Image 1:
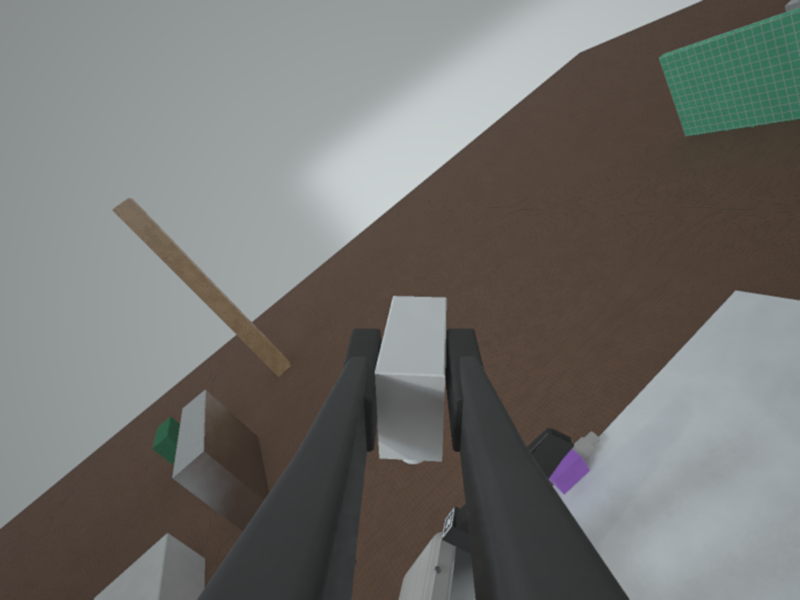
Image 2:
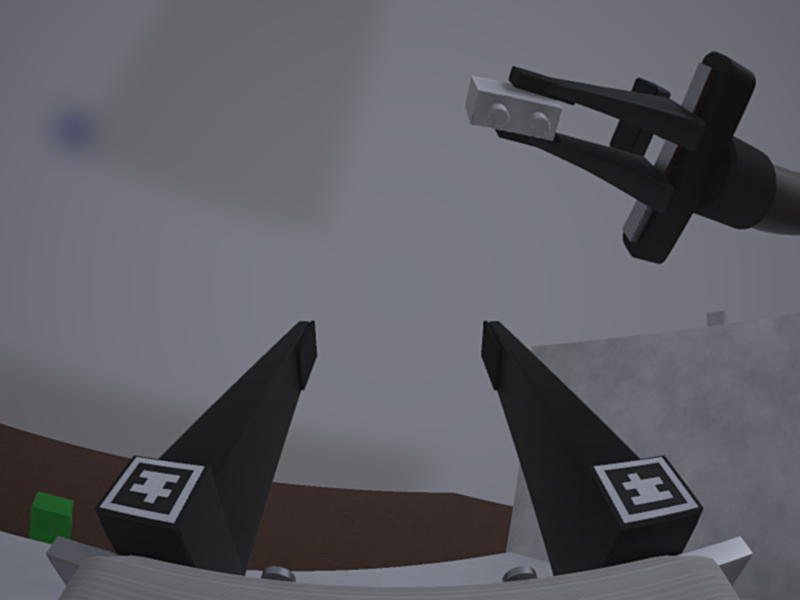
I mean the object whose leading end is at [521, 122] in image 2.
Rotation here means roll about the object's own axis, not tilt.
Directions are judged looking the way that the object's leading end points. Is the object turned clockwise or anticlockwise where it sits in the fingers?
clockwise
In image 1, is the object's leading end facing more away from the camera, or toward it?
away
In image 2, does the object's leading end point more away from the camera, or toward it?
toward
